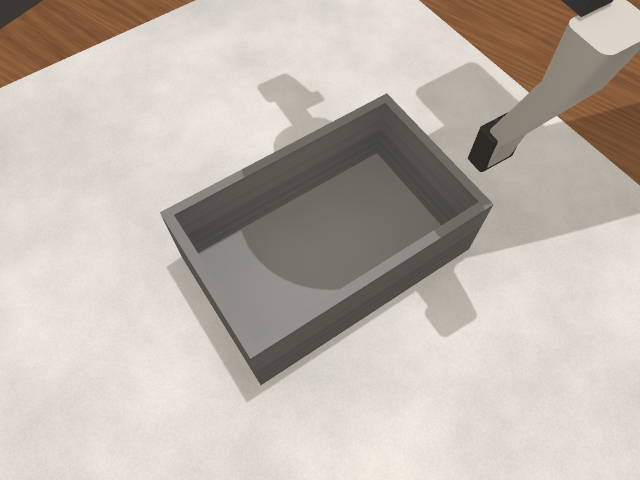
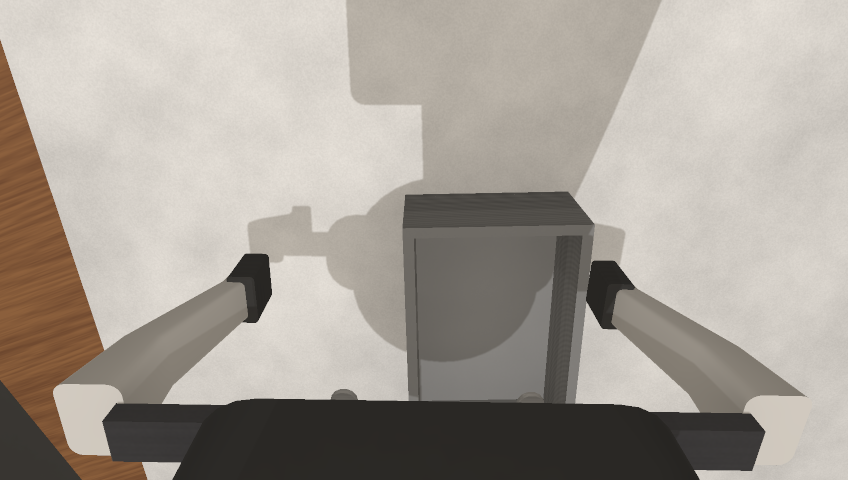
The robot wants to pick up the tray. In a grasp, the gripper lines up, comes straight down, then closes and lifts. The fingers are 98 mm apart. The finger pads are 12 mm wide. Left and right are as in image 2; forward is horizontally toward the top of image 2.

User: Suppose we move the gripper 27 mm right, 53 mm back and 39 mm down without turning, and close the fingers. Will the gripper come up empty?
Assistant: No.

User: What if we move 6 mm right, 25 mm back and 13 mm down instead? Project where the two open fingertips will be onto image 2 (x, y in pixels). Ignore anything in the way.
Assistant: (306, 323) and (587, 328)

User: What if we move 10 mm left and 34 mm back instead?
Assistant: (252, 367) and (546, 372)

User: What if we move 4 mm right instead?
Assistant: (284, 274) and (601, 280)

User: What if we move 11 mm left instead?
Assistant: (234, 275) and (551, 281)

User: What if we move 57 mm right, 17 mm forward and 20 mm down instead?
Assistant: (454, 201) and (749, 207)

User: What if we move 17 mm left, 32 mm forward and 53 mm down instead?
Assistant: (252, 135) and (512, 141)

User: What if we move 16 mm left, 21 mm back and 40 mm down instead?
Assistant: (262, 276) and (512, 281)
